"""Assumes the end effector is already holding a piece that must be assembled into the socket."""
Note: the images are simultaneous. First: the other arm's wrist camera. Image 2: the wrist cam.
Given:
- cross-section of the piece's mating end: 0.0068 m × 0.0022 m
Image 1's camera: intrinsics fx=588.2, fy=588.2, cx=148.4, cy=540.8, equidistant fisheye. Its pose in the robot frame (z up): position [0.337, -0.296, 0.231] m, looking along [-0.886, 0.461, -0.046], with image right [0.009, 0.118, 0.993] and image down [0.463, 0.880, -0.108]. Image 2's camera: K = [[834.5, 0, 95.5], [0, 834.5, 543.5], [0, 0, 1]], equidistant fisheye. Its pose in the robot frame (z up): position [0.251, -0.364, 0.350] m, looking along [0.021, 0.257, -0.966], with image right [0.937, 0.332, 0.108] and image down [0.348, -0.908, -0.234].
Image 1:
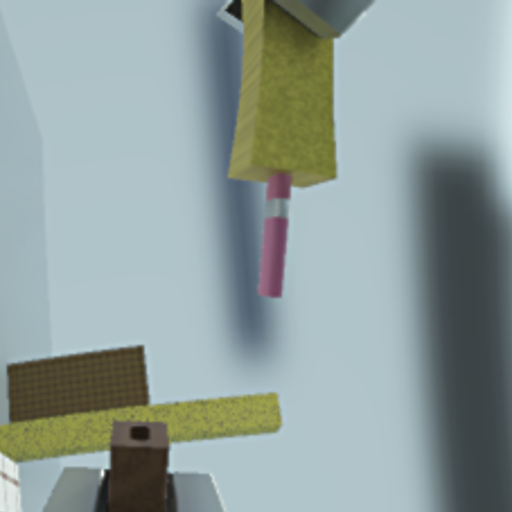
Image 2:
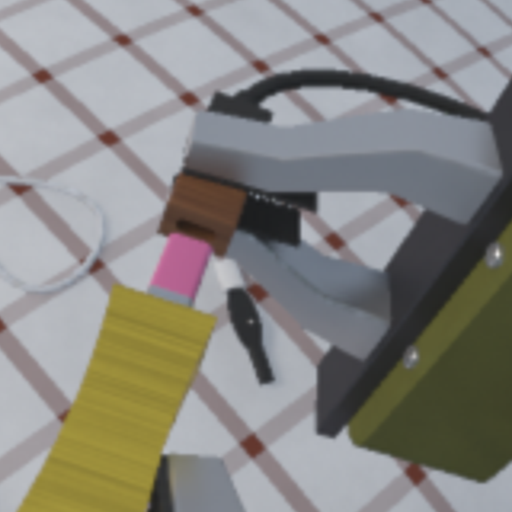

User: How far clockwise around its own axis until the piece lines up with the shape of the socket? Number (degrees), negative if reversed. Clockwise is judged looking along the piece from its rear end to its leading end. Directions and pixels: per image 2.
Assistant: 4
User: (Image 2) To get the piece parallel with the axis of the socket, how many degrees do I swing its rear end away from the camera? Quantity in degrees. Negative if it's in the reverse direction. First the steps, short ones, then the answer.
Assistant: Leading end at (191,243)
30 mm back along its center line: (132,395)
If it were straight, that would be at (133,395)
The difference has a component of 0.0 px away from the camera
At about 4.48 px/mm, that's 0.0 / 4.48 = 0.0 mm
Its rear end leans asin(0.0 / 30) = 0° that way
Answer: 0
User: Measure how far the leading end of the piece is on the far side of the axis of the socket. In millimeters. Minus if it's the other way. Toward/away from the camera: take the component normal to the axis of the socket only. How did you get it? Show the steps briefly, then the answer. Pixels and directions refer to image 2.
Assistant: Image 2: leading end at (191,243), socket at (195,230)
Image 1: leading end at (269,296), socket at (139,432)
Let g be the gap along the axis, d the offset away from image 2's camera, and s the offset to the right in image 2
s ≈ 0.0 mm
In image 2 it looks 2.1 mm out along the axis: 0.68 g + 0.73 d = 2.1
In image 1 it looks 21.3 mm out along the axis: 0.96 g - 0.29 s = 21.3
Solving: g = 22.2 mm, d = -17.8 mm
Answer: -17.8
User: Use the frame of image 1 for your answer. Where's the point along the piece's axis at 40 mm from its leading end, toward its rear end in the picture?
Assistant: (286,40)
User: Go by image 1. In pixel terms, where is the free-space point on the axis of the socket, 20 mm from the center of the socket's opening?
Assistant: (146,301)
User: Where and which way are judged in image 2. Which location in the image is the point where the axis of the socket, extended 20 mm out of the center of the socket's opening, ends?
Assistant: (167,305)
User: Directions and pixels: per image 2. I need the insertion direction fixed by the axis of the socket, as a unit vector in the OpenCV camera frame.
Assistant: [0.31, -0.85, 0.42]
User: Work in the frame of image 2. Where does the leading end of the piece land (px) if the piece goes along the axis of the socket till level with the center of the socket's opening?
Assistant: (222,159)
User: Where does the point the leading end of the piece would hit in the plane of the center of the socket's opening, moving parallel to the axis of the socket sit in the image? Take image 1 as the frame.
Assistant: (254,439)
